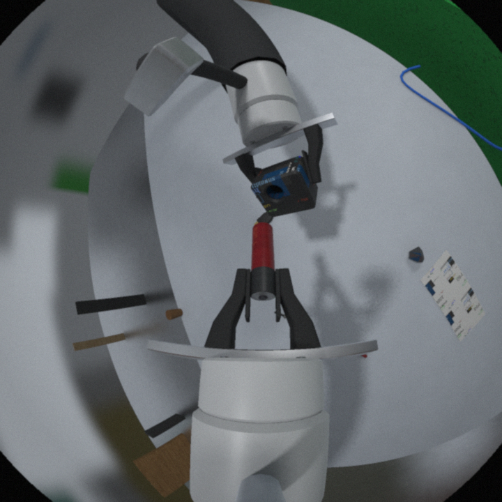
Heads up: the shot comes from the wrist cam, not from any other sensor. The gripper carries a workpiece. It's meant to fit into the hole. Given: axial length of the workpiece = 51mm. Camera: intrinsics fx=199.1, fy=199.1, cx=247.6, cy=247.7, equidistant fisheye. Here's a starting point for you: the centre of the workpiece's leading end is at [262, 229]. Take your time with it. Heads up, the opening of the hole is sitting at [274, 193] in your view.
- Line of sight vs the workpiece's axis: 48°
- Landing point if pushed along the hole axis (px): [275, 195]
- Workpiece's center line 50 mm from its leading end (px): [263, 296]
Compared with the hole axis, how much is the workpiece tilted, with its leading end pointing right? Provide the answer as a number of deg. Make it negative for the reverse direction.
-16
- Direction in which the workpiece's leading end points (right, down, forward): [0.04, -0.80, 0.60]
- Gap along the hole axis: 39 mm
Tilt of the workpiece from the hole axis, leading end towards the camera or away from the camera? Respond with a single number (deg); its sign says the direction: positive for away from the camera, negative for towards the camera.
5
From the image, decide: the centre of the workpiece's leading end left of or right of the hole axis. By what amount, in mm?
Right, 2 mm
